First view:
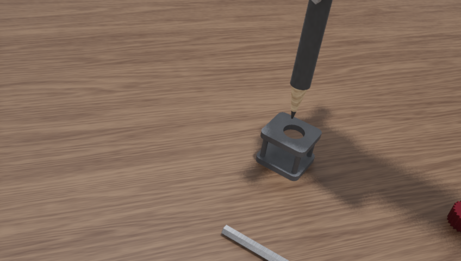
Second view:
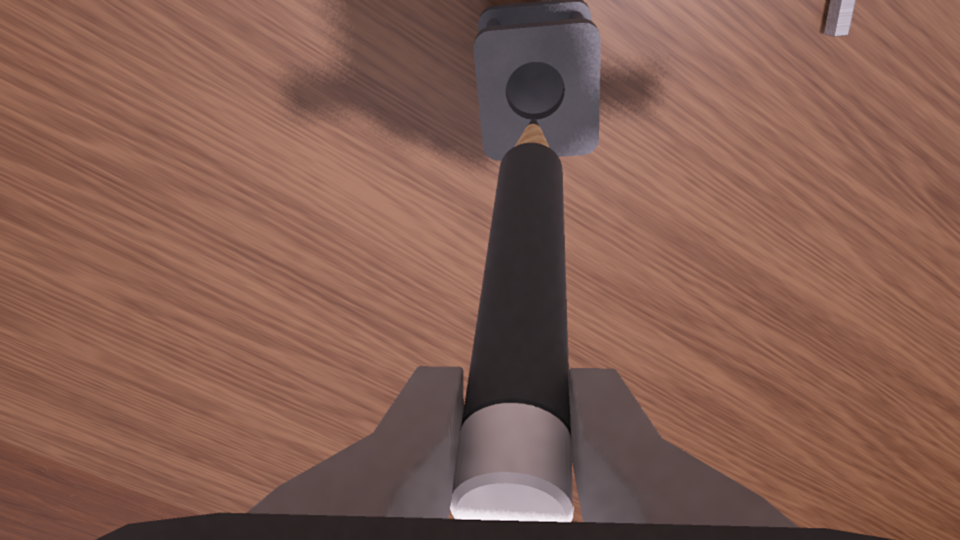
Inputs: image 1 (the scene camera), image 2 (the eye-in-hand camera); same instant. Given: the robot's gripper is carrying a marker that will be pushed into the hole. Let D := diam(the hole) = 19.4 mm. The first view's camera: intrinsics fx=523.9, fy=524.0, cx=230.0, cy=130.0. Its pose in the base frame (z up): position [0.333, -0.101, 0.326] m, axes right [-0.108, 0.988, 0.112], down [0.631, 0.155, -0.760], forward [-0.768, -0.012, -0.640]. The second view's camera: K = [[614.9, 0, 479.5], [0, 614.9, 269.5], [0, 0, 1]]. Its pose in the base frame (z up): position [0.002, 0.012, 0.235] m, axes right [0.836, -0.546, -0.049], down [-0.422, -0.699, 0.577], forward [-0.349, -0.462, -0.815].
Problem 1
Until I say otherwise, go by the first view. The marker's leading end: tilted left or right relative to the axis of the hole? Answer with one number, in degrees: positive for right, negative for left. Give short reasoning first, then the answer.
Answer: Leading end at (292, 118)
50 mm back along its center line: (303, 69)
If it were straight, that would be at (303, 70)
The difference has a component of 0.1 px right
At about 1.23 px/mm, that's 0.1 / 1.23 = 0.1 mm
Its rear end leans asin(0.1 / 50) = 0° that way
Answer: 0
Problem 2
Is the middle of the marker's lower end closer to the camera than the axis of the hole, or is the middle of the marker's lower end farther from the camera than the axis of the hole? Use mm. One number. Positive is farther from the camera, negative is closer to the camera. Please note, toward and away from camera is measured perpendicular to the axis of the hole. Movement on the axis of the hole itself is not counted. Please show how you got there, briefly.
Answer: The first view: leading end at (292, 118), hole at (294, 131)
The second view: leading end at (533, 120), hole at (535, 91)
Let g be the gap along the axis, d the offset away from the first view's camera, and s the offset to the right in the first view
s ≈ -4.6 mm
In the first view it looks 10.9 mm out along the axis: 0.78 g + 0.62 d = 10.9
In the second view it looks -1.1 mm across the axis (right is positive): -0.95 d - 0.32 s = -1.1
Solving: g = 11.8 mm, d = 2.7 mm
Answer: 2.7
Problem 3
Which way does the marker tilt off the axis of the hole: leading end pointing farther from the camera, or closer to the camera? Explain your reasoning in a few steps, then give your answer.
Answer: If it were straight, the marker would be seen about 53° from end-on
It's seen about 56° from end-on
Its rear end leans 56 - 53 = 3° farther from the camera, so its leading end points closer to the camera
Answer: Closer
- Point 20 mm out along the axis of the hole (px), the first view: (298, 114)
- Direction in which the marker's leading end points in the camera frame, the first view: [-0.12, 0.79, 0.60]
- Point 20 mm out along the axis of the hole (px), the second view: (536, 114)
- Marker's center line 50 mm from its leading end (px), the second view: (529, 199)
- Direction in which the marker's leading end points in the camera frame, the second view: [0.09, -0.59, 0.80]
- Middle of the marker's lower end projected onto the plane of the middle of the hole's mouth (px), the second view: (532, 107)
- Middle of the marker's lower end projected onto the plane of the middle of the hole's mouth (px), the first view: (289, 128)
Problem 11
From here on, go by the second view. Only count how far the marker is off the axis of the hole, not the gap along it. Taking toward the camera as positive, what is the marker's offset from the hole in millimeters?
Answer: -5.2 mm
